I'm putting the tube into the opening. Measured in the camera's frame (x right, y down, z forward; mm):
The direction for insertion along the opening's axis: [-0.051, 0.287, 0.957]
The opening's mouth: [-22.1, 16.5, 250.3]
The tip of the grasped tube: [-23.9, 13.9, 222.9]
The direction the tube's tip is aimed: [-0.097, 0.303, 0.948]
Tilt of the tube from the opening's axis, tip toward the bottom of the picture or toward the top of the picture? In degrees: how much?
1° down
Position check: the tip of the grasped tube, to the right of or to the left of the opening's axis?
Left
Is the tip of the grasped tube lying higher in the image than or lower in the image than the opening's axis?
Lower
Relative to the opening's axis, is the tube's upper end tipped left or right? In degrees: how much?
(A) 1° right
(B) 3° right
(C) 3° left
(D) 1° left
B
